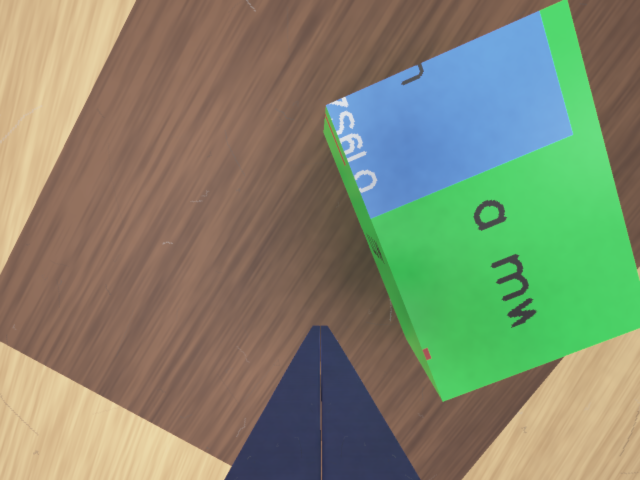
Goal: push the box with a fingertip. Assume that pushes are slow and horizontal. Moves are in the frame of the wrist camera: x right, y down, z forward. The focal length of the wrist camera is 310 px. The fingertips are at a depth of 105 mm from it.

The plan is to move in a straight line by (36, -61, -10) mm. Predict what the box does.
It slides, and turns clockwise by about 30° (seen from above).

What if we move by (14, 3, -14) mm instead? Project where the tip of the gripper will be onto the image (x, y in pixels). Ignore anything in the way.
(367, 363)

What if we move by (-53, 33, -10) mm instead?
(147, 456)
